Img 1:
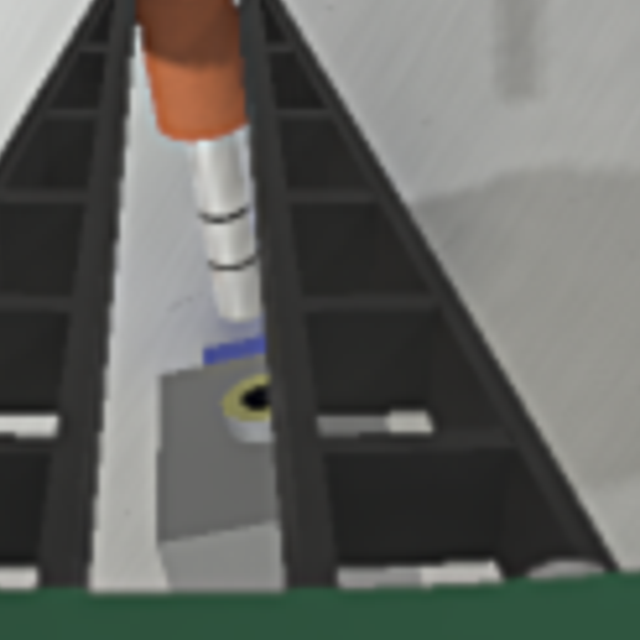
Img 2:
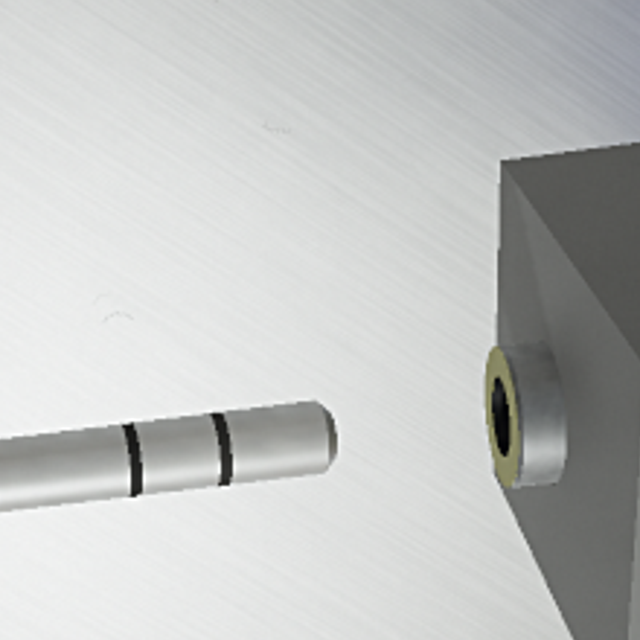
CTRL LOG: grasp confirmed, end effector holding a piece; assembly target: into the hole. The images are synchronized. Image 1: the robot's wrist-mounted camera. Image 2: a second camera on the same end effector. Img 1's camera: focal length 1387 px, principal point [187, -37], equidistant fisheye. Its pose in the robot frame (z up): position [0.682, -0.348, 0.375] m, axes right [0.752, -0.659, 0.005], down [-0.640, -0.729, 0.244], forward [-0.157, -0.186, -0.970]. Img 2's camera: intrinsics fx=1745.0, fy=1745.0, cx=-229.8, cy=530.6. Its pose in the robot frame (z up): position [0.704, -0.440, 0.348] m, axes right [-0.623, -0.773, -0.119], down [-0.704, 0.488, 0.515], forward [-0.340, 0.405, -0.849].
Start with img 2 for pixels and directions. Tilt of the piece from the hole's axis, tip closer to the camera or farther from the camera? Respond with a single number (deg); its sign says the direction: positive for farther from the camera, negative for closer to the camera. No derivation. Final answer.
+8

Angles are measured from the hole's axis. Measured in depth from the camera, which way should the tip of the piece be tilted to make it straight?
Toward the camera

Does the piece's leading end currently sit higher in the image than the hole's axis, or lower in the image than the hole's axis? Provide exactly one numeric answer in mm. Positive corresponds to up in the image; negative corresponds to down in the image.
-0.1

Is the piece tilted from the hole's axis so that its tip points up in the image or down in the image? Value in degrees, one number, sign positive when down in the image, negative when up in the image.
-1

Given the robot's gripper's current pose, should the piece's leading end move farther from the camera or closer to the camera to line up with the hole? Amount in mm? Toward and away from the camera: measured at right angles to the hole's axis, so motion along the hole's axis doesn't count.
Farther, 0.1 mm
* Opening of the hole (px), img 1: [264, 396]
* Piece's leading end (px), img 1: [243, 312]
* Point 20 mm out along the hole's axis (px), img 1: [233, 271]
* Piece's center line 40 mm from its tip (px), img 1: [191, 44]
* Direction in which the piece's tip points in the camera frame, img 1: [0.17, 0.92, 0.36]
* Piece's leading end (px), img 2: [330, 435]
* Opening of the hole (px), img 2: [501, 416]
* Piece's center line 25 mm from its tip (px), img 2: [36, 471]
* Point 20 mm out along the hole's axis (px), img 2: [255, 442]
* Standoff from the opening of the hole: 13.8 mm
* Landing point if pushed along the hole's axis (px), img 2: [501, 417]
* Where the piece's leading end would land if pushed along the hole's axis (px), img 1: [264, 397]

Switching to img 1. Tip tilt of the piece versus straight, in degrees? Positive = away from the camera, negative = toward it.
+8°
